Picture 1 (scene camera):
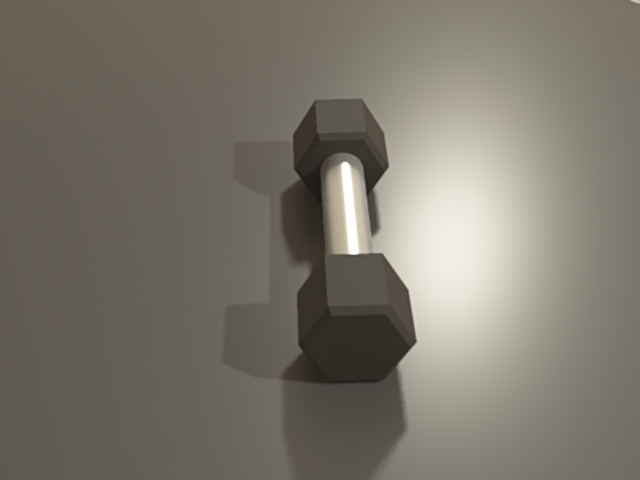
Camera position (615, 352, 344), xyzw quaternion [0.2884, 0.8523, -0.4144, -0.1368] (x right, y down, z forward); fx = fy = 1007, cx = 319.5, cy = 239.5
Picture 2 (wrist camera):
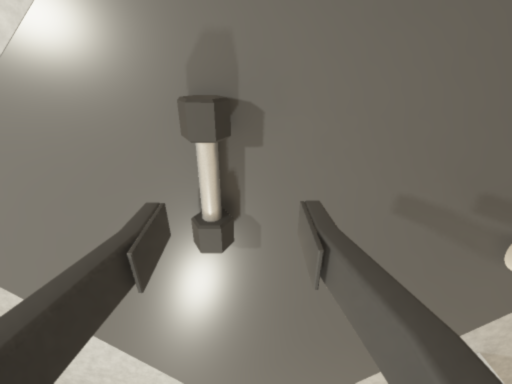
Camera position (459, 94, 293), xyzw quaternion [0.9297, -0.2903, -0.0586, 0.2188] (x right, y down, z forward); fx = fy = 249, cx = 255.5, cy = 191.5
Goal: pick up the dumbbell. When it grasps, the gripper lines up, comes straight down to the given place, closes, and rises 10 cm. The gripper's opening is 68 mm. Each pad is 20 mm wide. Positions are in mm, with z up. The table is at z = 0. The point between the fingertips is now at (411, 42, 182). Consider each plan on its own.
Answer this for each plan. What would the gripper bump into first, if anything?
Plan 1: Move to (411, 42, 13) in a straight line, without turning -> The dumbbell
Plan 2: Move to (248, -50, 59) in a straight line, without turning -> Nothing
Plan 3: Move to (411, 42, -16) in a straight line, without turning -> The dumbbell
